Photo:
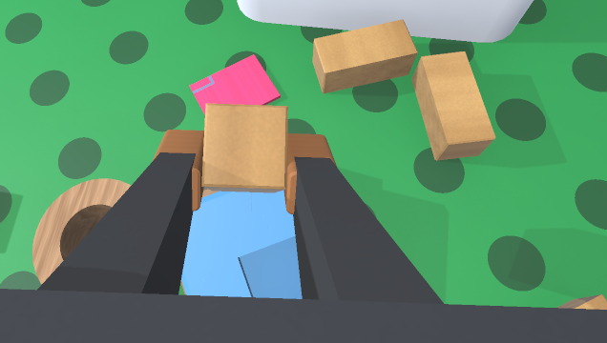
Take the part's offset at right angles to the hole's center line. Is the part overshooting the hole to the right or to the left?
left
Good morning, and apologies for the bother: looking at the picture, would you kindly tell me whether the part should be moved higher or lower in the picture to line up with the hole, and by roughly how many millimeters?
Lower, by 35.7 mm
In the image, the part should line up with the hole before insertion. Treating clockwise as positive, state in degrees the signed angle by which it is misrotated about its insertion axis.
+22°
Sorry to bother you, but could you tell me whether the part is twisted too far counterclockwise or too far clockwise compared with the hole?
Clockwise
